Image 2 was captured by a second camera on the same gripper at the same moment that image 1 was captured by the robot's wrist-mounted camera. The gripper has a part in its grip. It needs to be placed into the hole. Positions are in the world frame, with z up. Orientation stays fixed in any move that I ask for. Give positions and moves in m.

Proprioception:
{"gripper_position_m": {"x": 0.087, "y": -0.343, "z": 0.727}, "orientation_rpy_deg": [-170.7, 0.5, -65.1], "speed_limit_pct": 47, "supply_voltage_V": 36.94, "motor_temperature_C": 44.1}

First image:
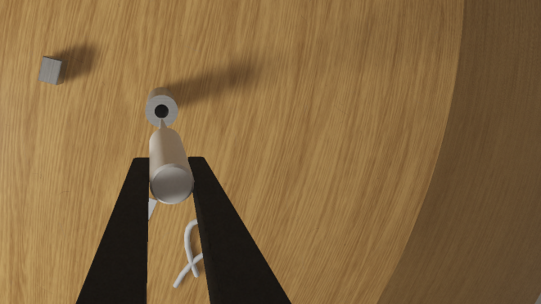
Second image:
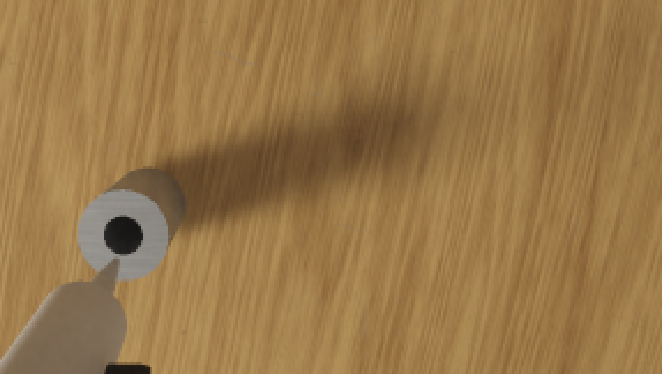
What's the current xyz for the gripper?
{"x": 0.087, "y": -0.343, "z": 0.727}

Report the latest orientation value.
[-170.7, 0.5, -65.1]
